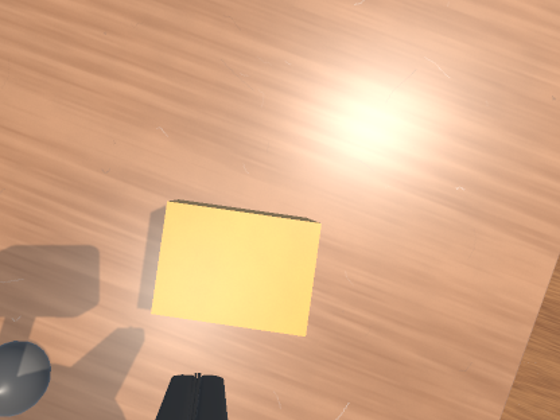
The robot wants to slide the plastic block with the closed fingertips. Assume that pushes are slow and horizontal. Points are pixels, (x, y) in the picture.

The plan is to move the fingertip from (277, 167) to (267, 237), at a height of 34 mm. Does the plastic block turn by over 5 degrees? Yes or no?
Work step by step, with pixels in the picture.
In the picture, it goes mostly down.
The center of mass is at (236, 261).
The push's line passes right of the center of mass.
Pushing down, right of the center of mass, turns it clockwise.
Answer: Yes
